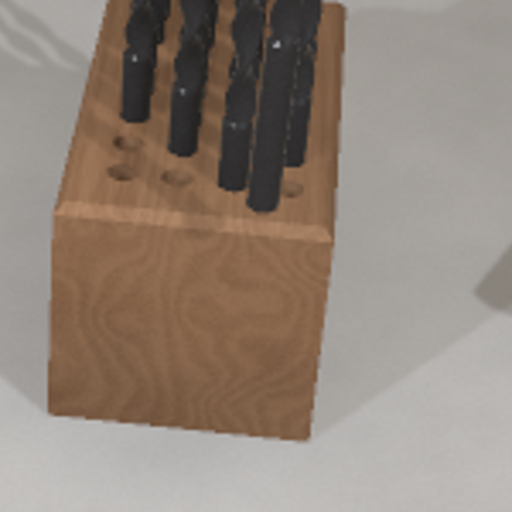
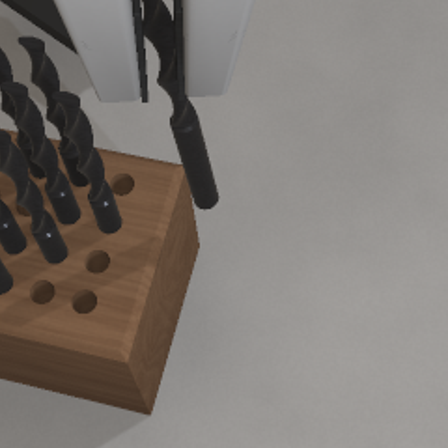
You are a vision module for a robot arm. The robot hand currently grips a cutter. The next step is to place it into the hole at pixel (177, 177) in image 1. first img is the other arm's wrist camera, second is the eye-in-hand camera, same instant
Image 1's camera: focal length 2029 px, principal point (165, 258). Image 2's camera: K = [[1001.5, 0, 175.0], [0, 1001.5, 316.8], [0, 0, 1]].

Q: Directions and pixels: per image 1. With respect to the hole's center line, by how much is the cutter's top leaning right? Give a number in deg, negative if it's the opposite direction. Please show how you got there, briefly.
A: Lower end at (261, 207)
30 mm back along its center line: (285, 23)
If it were straight, that would be at (279, 31)
The difference has a component of 5.9 px right
At about 7.07 px/mm, that's 5.9 / 7.07 = 0.8 mm
Its top leans asin(0.8 / 30) = 2° that way, so its lower end points left
Answer: +2
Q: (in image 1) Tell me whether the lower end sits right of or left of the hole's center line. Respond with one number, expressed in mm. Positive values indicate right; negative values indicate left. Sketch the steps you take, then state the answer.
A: Lower end at (261, 207), hole at (177, 177)
Gap along the axis ≈ 8.9 mm
Pushed straight in, it lands at (257, 256)
Its miss has a component of 85.6 px right
Scale that way ≈ 6.4 px/mm
Offset = 85.6 / 6.4 = 13.4 mm
Answer: +13.4
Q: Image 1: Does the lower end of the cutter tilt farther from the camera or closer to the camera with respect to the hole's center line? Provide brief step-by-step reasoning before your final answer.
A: If it were straight, the cutter would be seen about 56° from end-on
It's seen about 61° from end-on
Its top leans 61 - 56 = 5° farther from the camera, so its lower end points closer to the camera
Answer: Closer
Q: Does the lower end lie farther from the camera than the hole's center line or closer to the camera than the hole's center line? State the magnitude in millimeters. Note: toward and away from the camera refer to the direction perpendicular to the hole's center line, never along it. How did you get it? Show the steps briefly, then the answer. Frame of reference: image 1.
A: Image 1: lower end at (261, 207), hole at (177, 177)
Image 2: lower end at (206, 199), hole at (97, 261)
Let g be the gap along the axis, d the offset away from image 1's camera, and s the offset to the right in image 1
s ≈ 13.4 mm
In image 1 it looks -3.6 mm out along the axis: 0.84 g + 0.54 d - 0.01 s = -3.6
In image 2 it looks 24.0 mm across the axis (right is positive): -0.81 d + 0.58 s = 24.0
Solving: g = 8.8 mm, d = -20.0 mm
Answer: Closer, 20.0 mm
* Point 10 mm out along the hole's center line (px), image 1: (181, 124)
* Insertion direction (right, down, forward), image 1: [-0.06, 0.81, 0.58]
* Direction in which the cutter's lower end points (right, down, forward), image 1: [-0.09, 0.86, 0.51]
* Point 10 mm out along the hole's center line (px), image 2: (88, 240)
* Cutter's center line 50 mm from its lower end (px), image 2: (159, 33)
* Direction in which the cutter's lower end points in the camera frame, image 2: [0.17, 0.38, 0.91]
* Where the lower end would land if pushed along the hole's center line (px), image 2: (209, 219)
